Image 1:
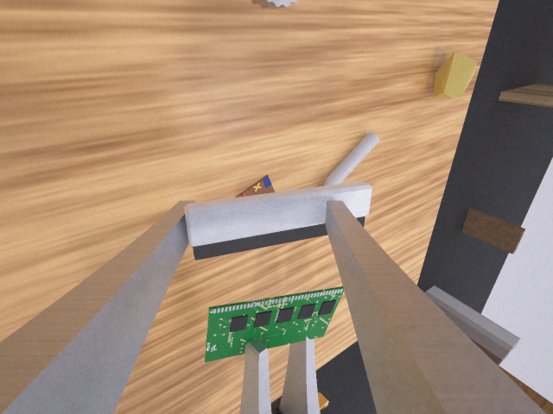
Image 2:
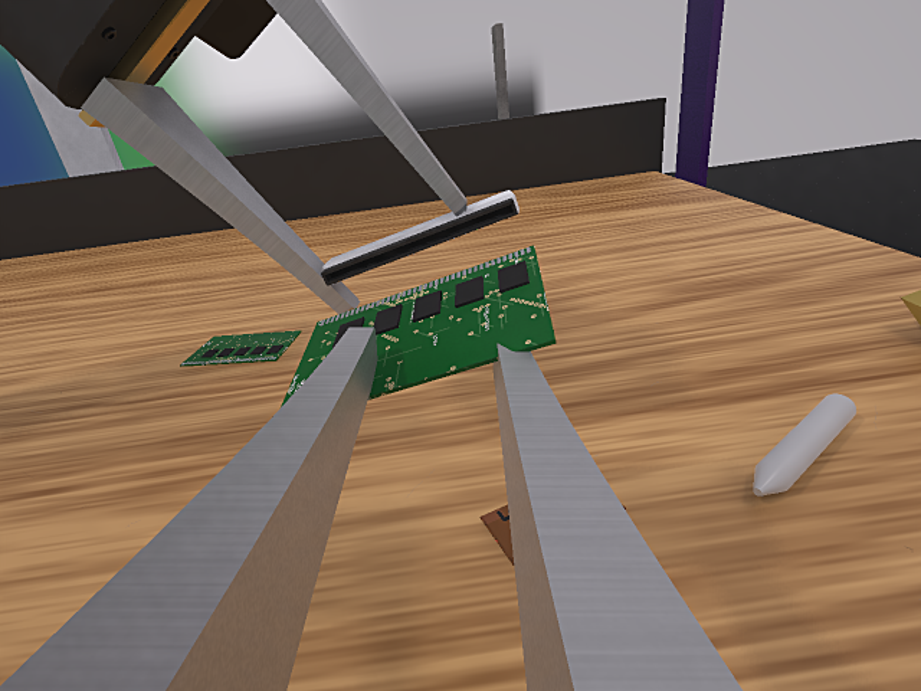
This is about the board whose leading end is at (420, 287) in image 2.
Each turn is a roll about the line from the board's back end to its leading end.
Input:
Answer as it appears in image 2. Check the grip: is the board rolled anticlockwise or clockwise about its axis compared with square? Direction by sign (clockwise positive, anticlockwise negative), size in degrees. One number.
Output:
-22
